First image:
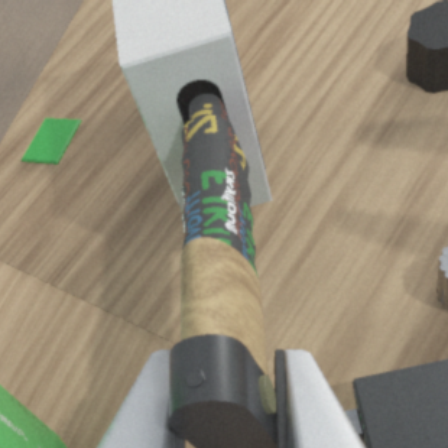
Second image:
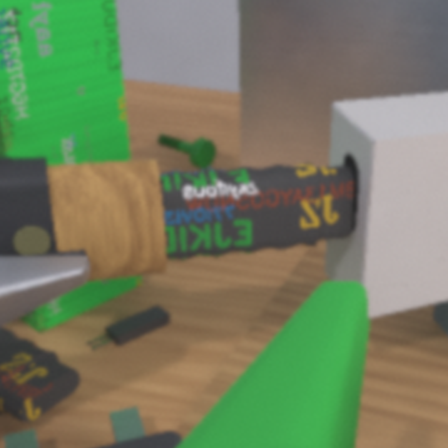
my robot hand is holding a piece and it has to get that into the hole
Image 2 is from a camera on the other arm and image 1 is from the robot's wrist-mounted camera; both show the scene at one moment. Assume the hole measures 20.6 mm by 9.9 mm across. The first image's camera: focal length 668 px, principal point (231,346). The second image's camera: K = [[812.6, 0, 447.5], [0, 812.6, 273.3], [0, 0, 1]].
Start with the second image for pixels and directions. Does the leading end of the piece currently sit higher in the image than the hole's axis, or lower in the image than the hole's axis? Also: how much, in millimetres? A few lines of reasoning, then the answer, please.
Leading end at (348,202), hole at (349,193)
Gap along the axis ≈ 1.1 mm
Pushed straight in, it lands at (352,201)
Its miss has a component of 8.1 px down in the image
Scale that way ≈ 4.18 px/mm
Offset = 8.1 / 4.18 = 1.9 mm
Final answer: lower, 1.9 mm
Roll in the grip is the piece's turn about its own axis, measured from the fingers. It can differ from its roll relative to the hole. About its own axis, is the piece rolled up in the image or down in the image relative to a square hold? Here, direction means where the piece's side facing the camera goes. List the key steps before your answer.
Across its leading end, its midline runs from (347,234) to (348,168)
Square in the fingers, that would run from (343,228) to (352,174)
So it's rolled about 19° up in the image
Final answer: up
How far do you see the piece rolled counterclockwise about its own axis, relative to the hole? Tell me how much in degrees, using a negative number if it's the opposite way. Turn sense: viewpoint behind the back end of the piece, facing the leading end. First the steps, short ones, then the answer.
Across its leading end, its midline runs from (347,234) to (348,168)
Matched to the hole, that would run from (345,232) to (350,170)
So it's rolled about 7° counterclockwise
Final answer: 7
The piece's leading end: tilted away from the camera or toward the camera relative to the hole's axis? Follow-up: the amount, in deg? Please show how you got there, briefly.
If it were straight, the piece would be seen about 67° from end-on
It's seen about 73° from end-on
Its back end leans 73 - 67 = 6° away from the camera, so its leading end points toward the camera
Final answer: toward, 6 degrees
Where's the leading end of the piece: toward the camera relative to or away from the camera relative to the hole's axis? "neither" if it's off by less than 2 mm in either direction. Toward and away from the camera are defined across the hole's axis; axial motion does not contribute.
neither
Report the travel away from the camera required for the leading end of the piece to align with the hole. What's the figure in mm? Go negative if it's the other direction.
0.8
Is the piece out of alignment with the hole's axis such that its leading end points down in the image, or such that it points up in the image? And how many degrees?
down, 4 degrees
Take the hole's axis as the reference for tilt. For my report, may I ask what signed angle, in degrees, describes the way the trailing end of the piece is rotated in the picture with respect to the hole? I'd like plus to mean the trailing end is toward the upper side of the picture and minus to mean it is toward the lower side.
+4°
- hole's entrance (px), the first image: (205,119)
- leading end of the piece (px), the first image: (214,125)
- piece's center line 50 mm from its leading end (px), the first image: (224,313)
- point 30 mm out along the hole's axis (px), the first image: (226,219)
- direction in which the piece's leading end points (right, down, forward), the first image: [-0.05, -0.85, 0.52]
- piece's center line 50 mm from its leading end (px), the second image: (125,220)
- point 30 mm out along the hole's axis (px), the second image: (226,211)
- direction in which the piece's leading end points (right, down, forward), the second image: [0.91, -0.11, 0.40]
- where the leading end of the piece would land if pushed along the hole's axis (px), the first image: (214,121)
